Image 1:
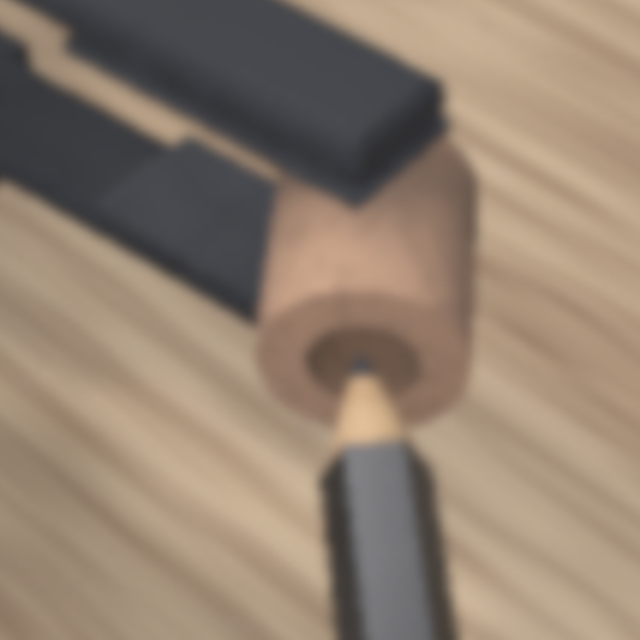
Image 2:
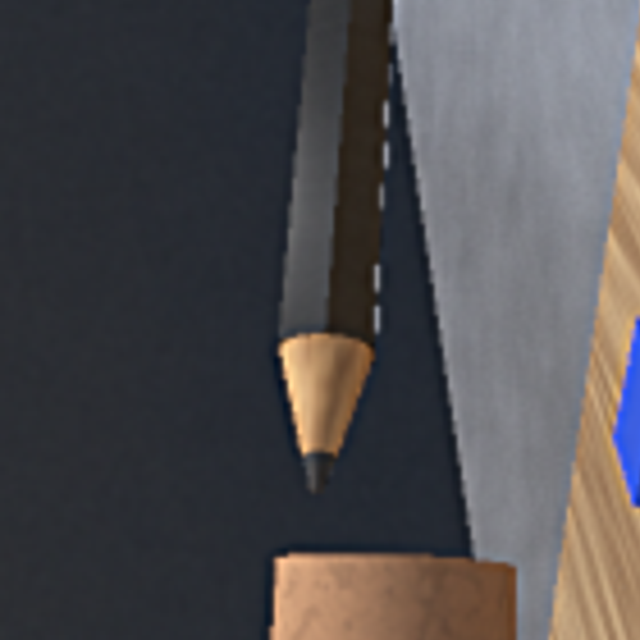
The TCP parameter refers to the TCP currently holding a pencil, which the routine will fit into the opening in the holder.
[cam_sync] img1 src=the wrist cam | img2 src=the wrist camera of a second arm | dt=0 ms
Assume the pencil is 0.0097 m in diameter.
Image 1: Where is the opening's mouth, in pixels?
(363, 364)
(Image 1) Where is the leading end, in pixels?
(360, 359)
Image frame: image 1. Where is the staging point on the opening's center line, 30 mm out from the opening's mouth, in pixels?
(340, 635)
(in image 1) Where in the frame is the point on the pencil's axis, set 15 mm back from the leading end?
(378, 494)
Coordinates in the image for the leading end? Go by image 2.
(316, 492)
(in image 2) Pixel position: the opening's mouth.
(396, 563)
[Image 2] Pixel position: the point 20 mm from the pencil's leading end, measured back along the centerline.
(332, 276)
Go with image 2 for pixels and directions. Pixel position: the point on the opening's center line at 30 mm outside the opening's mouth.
(407, 219)
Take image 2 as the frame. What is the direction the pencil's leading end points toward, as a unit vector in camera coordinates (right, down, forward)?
[-0.04, 0.85, -0.52]
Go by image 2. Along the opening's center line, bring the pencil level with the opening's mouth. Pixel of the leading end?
(313, 561)
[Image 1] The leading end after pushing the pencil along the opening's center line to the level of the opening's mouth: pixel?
(364, 312)
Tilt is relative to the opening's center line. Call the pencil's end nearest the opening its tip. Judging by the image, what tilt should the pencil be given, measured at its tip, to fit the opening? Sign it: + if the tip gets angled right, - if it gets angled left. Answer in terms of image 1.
9°
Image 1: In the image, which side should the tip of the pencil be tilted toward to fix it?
Right
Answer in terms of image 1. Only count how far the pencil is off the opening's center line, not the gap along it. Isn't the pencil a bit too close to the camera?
Yes
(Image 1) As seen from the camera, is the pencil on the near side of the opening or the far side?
near
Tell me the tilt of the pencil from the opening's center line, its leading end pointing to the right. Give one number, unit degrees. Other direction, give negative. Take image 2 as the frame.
-1
